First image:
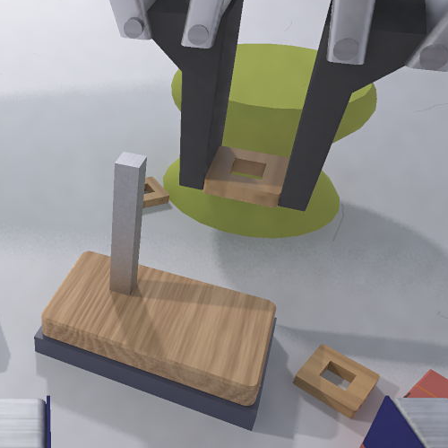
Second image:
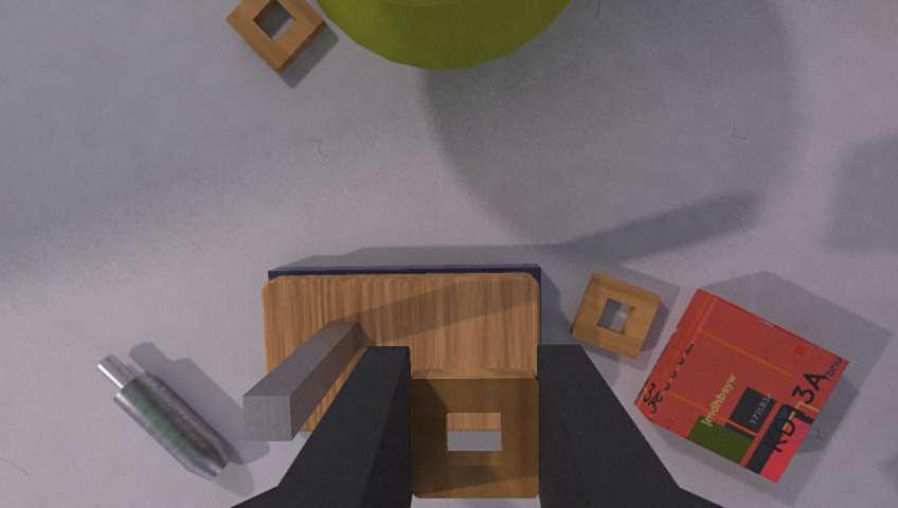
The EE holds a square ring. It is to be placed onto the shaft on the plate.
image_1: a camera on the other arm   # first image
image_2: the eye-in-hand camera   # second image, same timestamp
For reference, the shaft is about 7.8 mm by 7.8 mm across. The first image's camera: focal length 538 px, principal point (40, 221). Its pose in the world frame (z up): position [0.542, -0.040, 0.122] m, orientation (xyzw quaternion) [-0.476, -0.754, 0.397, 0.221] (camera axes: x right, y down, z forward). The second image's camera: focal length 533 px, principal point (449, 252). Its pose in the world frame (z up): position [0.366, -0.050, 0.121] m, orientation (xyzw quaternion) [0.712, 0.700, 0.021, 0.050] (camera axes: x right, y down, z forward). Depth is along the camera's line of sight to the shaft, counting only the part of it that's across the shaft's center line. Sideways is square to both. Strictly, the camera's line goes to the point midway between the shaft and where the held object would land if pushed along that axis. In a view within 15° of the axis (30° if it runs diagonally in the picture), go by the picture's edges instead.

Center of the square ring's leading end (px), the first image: (245, 182)
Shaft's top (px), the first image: (131, 159)
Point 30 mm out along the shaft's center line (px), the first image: (136, 63)
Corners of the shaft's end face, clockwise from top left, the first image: (123, 151), (147, 156), (139, 167), (114, 162)
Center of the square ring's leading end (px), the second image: (474, 425)
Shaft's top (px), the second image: (267, 418)
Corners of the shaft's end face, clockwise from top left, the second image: (242, 395), (289, 395), (291, 441), (245, 441)
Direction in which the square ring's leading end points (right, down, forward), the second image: [0.04, -0.14, 0.99]
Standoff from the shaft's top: 0.5 mm
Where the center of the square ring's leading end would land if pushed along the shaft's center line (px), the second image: (474, 424)
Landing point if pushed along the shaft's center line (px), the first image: (244, 183)
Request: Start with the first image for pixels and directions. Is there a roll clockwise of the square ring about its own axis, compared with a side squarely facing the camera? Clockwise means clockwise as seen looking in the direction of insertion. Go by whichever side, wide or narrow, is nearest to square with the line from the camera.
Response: Yes
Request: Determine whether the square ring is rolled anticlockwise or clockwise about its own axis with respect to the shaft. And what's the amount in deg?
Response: 0°
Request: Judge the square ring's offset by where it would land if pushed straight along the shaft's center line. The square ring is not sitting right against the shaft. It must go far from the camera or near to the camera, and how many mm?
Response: Far from the camera, by 7.4 mm.
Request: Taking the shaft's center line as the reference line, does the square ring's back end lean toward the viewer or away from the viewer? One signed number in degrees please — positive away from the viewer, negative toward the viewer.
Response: -2
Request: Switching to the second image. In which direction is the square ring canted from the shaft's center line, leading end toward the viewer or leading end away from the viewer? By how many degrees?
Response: Toward, 2°
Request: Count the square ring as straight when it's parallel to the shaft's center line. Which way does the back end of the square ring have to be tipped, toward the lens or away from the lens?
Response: Toward the lens
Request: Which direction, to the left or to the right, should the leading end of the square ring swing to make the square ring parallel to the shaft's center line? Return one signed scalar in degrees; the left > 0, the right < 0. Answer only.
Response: -1
